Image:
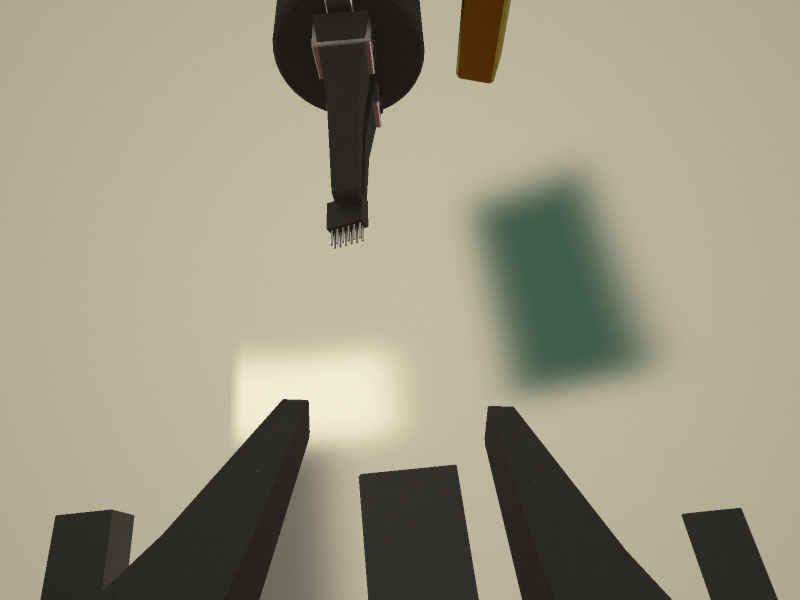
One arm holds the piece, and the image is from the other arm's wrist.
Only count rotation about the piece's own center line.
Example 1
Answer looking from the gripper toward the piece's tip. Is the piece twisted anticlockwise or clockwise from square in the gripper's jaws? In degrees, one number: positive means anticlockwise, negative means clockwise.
-18.2

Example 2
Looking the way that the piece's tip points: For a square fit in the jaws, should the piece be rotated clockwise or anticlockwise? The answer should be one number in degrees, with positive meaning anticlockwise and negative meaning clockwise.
18.2

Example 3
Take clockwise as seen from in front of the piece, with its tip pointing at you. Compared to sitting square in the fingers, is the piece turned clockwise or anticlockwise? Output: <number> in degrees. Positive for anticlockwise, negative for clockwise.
18.2

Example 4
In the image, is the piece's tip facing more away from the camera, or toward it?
Toward

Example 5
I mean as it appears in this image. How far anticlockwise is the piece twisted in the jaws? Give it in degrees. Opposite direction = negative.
18.2
